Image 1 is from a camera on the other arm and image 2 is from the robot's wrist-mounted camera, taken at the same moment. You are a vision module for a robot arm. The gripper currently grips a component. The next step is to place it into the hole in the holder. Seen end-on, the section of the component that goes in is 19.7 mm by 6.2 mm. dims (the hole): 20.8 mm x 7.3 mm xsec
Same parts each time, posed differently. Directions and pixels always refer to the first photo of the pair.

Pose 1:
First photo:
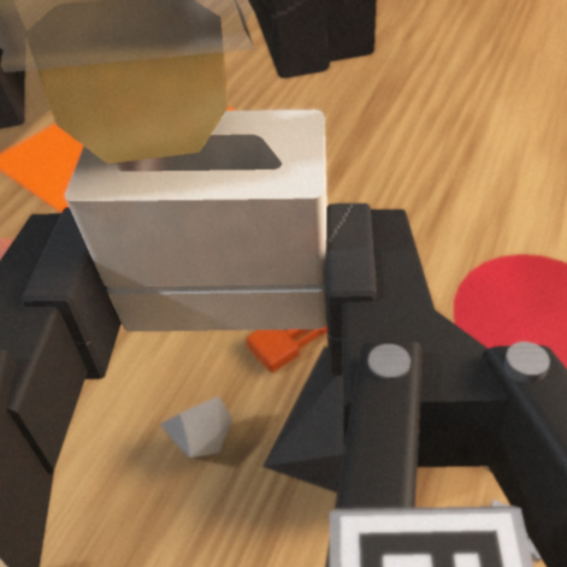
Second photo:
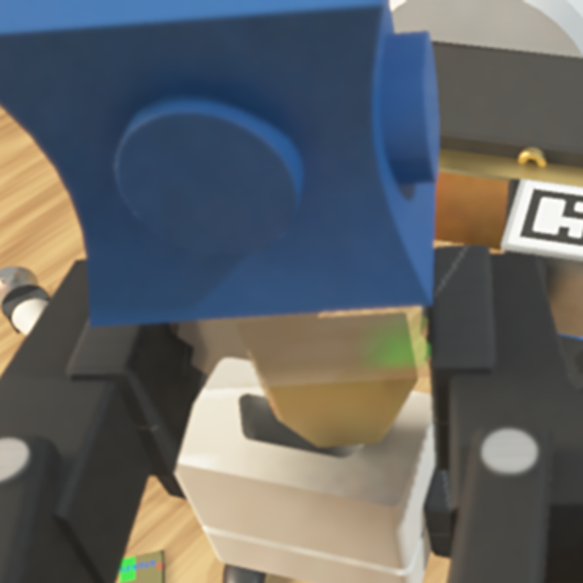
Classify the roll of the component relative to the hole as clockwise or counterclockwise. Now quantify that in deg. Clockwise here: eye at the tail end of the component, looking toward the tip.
15° counterclockwise
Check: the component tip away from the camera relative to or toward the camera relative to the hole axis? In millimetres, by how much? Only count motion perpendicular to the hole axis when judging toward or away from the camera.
2.0 mm away
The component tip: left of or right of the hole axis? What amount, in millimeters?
6.0 mm left
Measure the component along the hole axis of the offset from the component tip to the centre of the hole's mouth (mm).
0.5

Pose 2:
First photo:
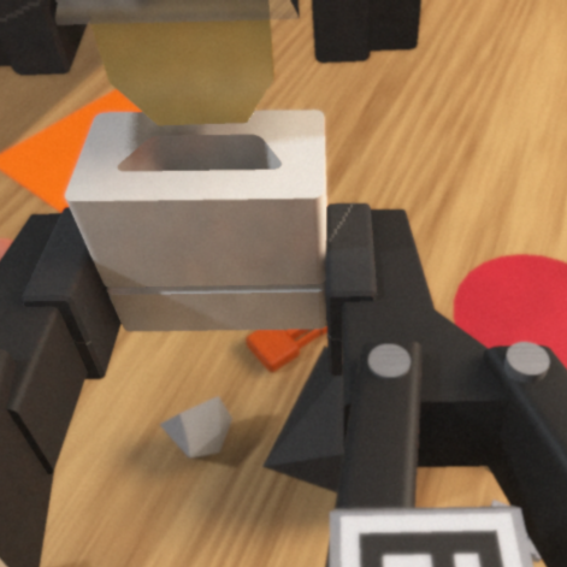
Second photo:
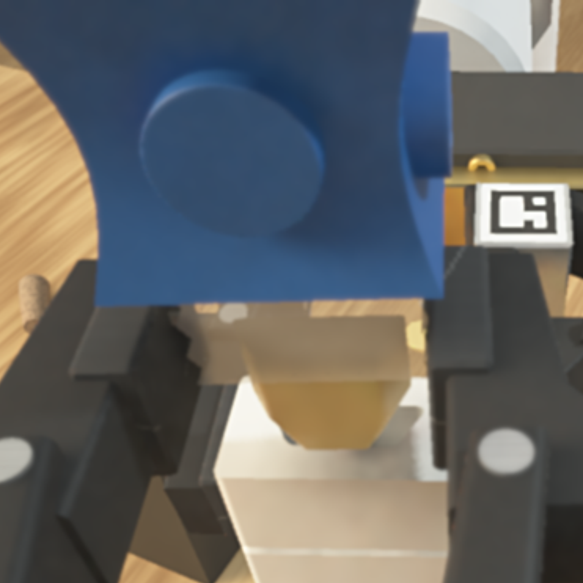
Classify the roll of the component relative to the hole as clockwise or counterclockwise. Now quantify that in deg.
2° counterclockwise
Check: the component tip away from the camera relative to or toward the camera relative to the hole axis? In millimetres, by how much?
4.2 mm away
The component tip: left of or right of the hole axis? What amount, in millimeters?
1.1 mm right
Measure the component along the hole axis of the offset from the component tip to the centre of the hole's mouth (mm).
2.5

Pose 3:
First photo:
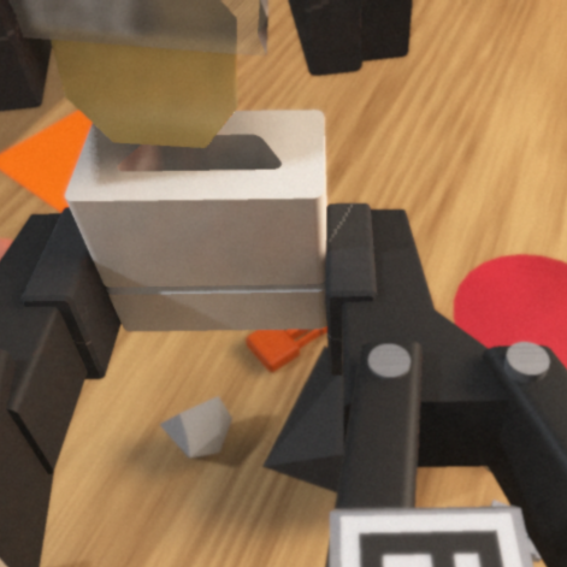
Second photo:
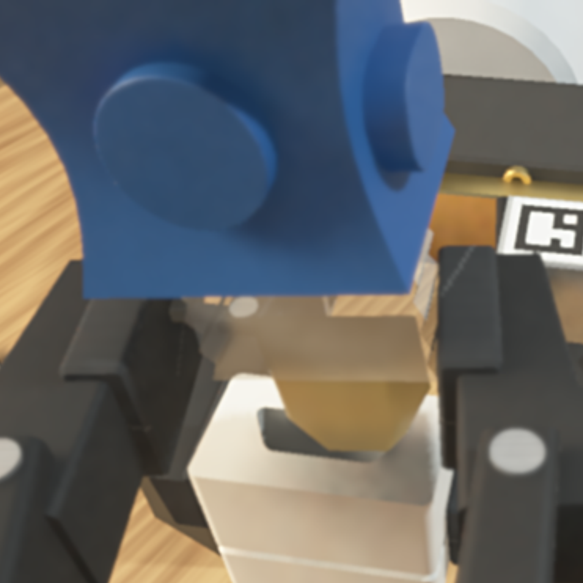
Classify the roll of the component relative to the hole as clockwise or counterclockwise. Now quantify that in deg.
2° counterclockwise
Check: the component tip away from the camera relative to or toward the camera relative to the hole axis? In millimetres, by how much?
2.7 mm away
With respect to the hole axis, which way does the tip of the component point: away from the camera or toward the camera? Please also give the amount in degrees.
2° away
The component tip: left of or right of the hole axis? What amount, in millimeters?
4.5 mm left
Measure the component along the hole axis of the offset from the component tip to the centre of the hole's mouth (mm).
1.6
